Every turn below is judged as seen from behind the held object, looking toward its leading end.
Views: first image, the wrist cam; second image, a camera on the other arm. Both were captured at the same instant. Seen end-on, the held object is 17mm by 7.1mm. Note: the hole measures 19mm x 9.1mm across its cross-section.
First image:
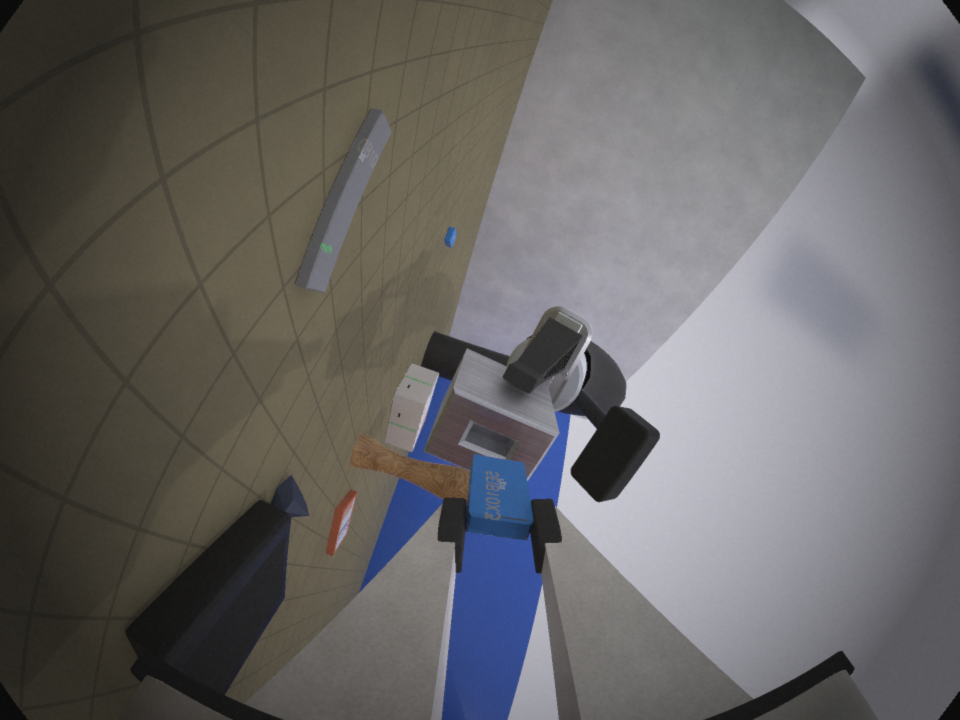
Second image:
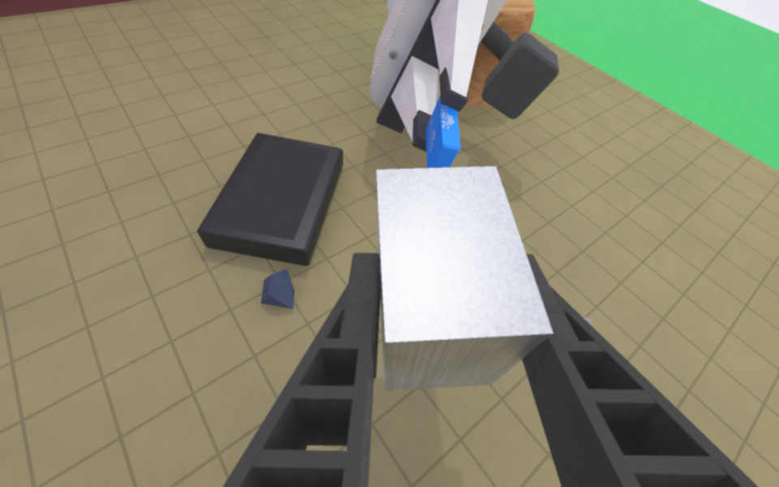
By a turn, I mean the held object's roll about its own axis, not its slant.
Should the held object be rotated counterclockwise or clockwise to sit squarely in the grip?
counterclockwise
